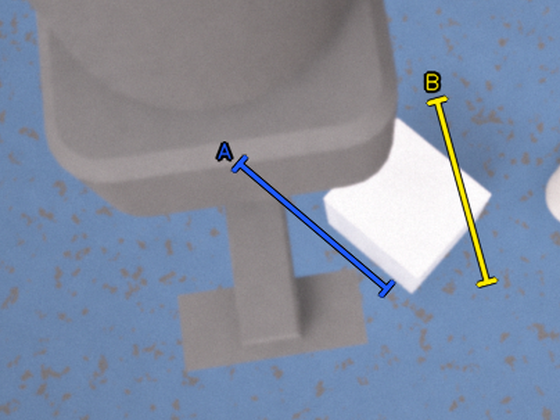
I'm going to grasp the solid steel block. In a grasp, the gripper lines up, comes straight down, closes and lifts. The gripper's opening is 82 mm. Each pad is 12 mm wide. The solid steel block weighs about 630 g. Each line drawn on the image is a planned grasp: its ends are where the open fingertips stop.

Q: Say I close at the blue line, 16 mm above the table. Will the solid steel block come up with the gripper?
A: No.
